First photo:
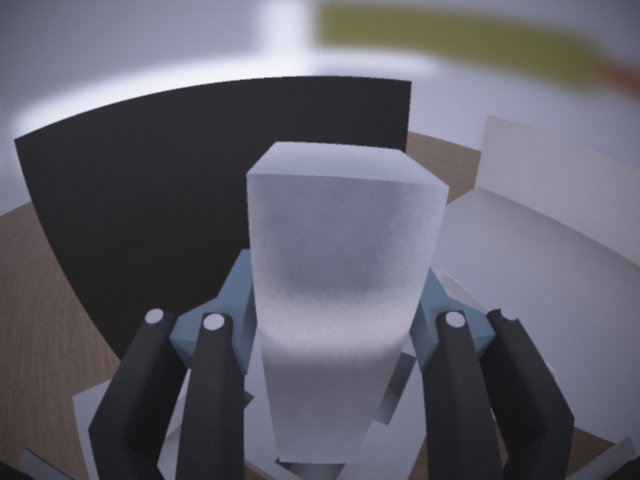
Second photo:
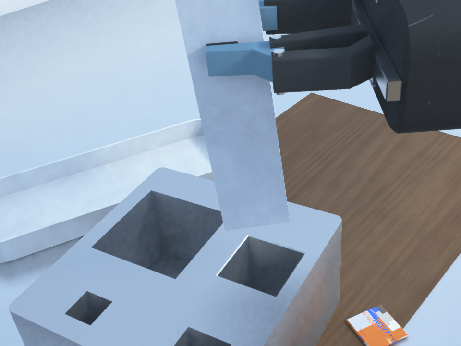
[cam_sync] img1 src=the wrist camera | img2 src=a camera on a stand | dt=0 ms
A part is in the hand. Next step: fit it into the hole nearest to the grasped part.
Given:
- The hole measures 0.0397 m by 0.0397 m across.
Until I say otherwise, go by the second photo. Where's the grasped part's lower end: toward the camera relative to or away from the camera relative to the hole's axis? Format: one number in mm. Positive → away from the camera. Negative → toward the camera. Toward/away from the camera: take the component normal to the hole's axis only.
0
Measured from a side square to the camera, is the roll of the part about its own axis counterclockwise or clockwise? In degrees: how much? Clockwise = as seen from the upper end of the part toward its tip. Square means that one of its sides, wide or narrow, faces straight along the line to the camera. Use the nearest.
Clockwise, 4.0°
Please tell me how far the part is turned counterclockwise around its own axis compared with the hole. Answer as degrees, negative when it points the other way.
30.2
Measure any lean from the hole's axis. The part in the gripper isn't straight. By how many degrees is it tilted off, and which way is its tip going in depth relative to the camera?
3.2°, tip toward the camera
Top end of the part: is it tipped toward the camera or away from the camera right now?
away
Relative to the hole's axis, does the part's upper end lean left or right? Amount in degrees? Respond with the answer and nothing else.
Left, 4.6°
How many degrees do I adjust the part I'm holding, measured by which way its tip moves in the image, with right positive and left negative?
-4.6°
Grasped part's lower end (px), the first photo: [316, 433]
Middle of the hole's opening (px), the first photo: [316, 453]
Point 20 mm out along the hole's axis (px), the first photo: [315, 445]
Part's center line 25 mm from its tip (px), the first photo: [318, 413]
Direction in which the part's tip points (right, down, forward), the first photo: [-0.05, 0.88, 0.47]
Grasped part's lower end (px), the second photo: [256, 207]
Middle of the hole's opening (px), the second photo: [261, 263]
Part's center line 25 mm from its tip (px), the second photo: [249, 171]
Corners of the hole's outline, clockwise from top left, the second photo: [248, 235], [304, 252], [275, 295], [217, 274]
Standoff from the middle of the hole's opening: 44 mm
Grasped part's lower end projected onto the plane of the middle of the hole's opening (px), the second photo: [260, 263]
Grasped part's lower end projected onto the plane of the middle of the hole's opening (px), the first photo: [316, 452]
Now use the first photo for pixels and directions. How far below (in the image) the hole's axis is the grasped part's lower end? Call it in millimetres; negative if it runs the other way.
-1
